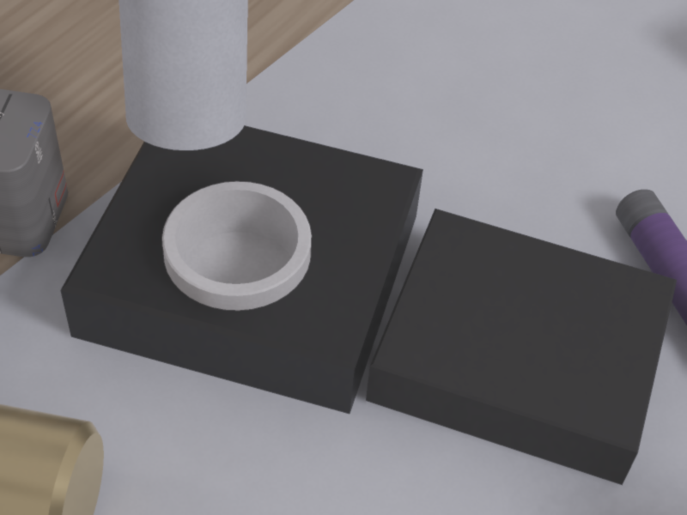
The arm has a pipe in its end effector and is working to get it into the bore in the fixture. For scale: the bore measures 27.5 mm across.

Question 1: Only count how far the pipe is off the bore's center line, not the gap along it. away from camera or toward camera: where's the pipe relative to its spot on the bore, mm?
away from camera, 25.4 mm
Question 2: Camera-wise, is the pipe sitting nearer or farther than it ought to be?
farther
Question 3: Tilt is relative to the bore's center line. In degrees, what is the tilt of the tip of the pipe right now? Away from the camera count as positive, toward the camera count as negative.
-11°
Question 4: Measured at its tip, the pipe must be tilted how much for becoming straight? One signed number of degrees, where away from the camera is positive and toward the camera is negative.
+11°
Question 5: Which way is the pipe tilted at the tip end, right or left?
Left
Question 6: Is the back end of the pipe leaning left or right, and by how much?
Right, 2°
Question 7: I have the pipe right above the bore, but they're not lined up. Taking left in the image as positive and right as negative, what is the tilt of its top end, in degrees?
-2°
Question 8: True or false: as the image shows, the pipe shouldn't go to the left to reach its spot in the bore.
True
